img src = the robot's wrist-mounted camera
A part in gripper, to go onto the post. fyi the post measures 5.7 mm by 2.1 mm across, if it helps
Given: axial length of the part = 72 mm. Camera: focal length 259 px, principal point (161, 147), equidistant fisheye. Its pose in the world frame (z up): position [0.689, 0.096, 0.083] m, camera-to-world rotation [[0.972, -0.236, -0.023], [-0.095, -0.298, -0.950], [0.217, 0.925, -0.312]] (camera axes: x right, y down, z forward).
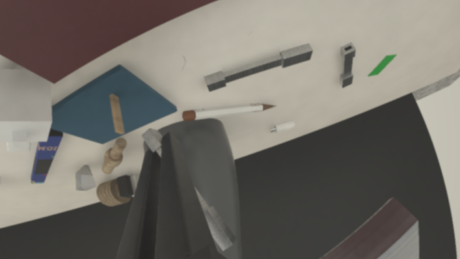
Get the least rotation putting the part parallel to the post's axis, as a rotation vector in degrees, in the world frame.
[1, -21, 0]
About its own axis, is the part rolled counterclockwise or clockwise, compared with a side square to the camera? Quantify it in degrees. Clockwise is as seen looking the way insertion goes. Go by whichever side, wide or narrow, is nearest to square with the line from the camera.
17.3 degrees counterclockwise
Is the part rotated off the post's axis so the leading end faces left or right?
Left
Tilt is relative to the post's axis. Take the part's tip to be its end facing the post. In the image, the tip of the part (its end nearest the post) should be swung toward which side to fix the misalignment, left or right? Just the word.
right
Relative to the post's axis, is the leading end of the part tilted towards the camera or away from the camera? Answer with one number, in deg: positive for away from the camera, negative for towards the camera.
3.6
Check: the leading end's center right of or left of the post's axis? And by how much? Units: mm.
15.7 mm right
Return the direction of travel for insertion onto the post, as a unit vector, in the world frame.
[0.00, 0.00, -1.00]
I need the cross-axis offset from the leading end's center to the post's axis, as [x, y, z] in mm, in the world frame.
[-15.0, 6.2, 0.0]
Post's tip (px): (119, 132)
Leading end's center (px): (149, 132)
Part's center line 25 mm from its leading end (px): (175, 169)
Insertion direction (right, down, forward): [-0.22, -0.92, 0.31]
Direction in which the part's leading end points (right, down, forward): [-0.56, -0.77, 0.31]
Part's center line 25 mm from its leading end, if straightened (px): (159, 176)
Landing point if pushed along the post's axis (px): (149, 129)
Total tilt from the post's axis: 21.4 degrees
